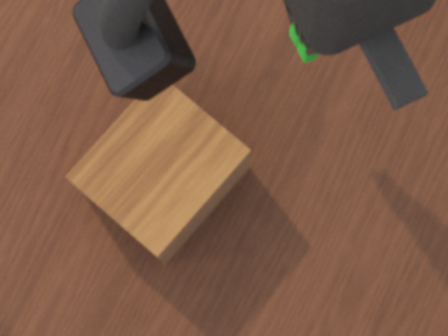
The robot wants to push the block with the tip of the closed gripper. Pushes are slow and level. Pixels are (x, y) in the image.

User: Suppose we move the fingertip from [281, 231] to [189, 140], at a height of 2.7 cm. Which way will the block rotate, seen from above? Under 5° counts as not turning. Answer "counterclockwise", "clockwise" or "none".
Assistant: counterclockwise
